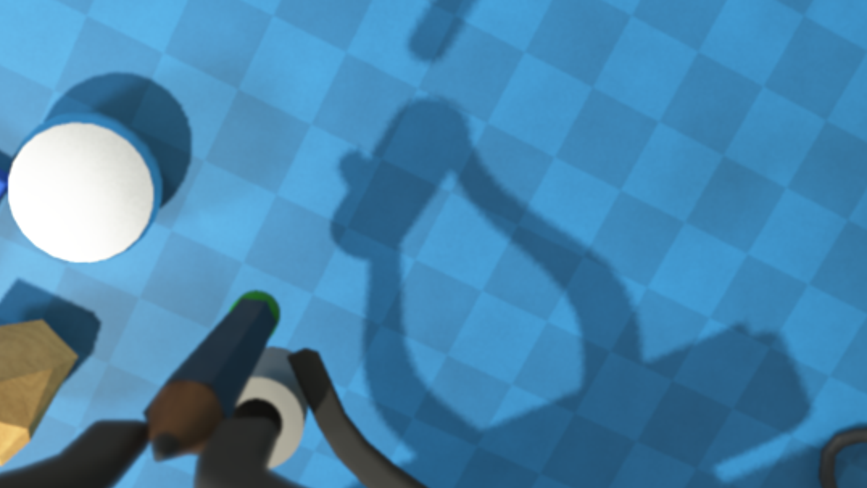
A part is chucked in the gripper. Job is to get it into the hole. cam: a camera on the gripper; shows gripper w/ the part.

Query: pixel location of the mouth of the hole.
[256, 424]

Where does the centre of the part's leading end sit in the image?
[256, 313]

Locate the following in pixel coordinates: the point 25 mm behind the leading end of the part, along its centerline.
[247, 327]

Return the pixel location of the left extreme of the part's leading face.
[237, 313]

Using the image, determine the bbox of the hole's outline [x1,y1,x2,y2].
[229, 398, 282, 450]

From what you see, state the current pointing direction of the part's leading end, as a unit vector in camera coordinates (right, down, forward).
[-0.03, -0.07, 1.00]

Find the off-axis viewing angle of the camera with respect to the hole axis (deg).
13

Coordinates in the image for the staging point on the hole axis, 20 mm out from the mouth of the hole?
[247, 444]

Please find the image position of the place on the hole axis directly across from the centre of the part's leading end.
[256, 424]

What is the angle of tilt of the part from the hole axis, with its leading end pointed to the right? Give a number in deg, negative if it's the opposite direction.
-1

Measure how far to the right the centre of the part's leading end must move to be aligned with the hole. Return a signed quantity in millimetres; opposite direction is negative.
-0.3

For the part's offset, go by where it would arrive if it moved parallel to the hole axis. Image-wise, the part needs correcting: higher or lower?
Lower
